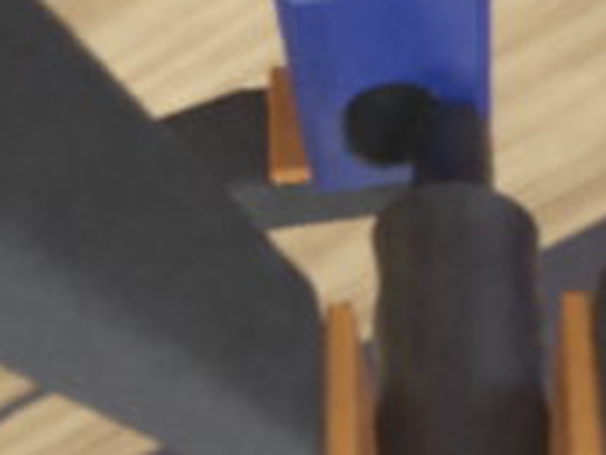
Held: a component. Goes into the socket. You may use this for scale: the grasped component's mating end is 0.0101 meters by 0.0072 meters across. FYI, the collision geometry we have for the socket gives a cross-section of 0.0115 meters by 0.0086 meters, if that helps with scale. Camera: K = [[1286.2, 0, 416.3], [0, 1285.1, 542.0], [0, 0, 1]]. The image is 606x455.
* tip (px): x=452, y=134
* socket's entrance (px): x=392, y=127
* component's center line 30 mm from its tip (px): x=462, y=431
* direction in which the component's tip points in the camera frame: [-0.02, -0.95, 0.30]
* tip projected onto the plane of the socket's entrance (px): x=450, y=125
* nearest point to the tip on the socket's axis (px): x=393, y=136
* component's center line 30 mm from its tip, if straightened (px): x=501, y=420
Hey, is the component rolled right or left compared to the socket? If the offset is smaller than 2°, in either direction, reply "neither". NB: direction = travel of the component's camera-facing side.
left
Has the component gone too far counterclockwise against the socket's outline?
Yes
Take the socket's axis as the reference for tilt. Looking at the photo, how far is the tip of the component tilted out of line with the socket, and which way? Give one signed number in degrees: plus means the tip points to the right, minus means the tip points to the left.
7°
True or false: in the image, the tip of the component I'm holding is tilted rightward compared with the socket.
True
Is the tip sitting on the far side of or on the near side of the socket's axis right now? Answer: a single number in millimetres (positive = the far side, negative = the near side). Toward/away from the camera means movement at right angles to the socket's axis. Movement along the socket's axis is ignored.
+1.2
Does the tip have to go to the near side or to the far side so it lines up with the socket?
near side
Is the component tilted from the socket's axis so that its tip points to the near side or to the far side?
near side
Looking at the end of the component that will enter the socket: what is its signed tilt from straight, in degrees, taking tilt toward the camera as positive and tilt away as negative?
2°
